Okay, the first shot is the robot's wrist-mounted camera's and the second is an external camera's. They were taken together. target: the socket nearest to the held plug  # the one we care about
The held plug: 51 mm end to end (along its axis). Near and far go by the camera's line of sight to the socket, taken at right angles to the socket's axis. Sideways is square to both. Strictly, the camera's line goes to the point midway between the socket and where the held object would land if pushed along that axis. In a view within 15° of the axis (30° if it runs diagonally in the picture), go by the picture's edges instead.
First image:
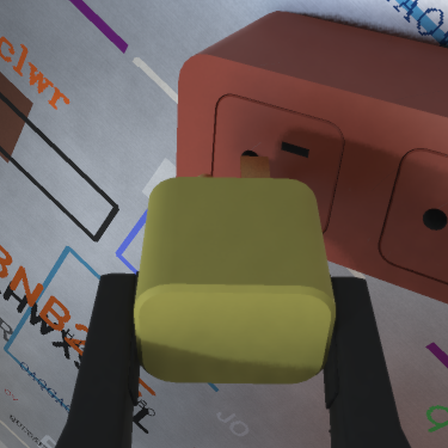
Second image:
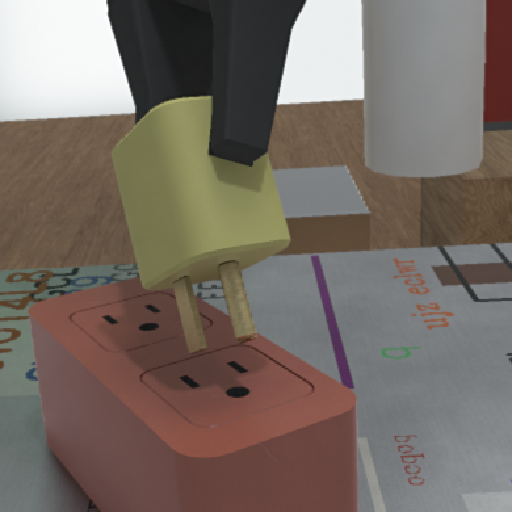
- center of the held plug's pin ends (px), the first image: (230, 181)
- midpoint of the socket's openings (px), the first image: (272, 167)
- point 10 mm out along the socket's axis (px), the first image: (253, 184)
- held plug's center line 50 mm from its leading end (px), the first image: (233, 338)
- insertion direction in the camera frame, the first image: [0.49, -0.54, 0.69]
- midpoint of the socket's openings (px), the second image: (224, 382)
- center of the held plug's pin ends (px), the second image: (233, 343)
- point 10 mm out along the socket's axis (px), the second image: (222, 342)
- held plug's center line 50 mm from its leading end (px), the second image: (180, 128)
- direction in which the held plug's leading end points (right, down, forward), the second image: [0.24, 0.96, -0.15]
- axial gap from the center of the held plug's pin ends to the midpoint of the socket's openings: 0.012 m
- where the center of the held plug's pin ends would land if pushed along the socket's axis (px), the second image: (236, 390)
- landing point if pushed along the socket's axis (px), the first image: (252, 161)
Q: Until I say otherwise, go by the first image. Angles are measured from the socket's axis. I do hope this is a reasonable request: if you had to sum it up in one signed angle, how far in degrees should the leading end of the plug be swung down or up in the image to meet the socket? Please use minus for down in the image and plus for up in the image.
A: -25°
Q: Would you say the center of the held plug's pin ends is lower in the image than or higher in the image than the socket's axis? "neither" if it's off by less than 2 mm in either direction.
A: higher
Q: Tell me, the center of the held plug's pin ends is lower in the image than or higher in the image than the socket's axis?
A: higher
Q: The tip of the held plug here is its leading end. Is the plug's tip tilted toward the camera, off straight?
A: No.
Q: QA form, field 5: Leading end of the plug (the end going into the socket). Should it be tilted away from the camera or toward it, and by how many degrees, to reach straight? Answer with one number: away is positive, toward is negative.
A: -15°
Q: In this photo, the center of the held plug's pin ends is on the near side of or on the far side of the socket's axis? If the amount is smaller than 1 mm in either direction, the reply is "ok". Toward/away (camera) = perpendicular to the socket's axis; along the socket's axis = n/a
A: far side
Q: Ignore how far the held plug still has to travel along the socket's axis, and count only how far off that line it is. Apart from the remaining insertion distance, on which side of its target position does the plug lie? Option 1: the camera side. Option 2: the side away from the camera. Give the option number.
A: 2
